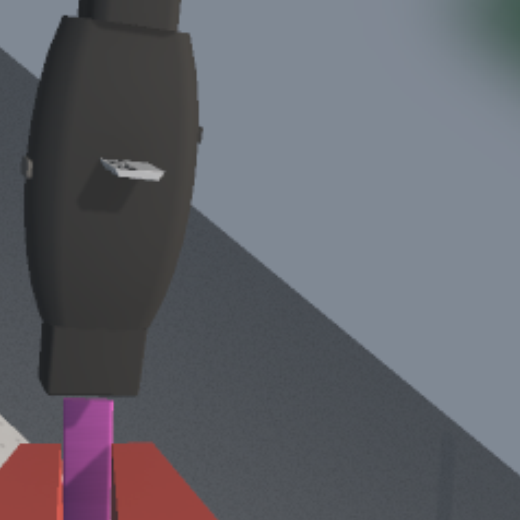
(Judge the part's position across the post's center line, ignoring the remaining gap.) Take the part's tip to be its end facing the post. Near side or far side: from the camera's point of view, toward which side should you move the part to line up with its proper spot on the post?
Far side

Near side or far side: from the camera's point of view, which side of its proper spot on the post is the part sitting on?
Near side

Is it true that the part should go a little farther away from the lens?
Yes

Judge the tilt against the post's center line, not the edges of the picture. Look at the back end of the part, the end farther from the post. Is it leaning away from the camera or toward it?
Toward it

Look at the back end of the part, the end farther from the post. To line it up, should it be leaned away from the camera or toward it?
Away

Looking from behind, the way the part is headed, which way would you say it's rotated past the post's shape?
Counterclockwise.

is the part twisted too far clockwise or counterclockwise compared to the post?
counterclockwise

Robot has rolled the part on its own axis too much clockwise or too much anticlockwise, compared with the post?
anticlockwise

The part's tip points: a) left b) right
a
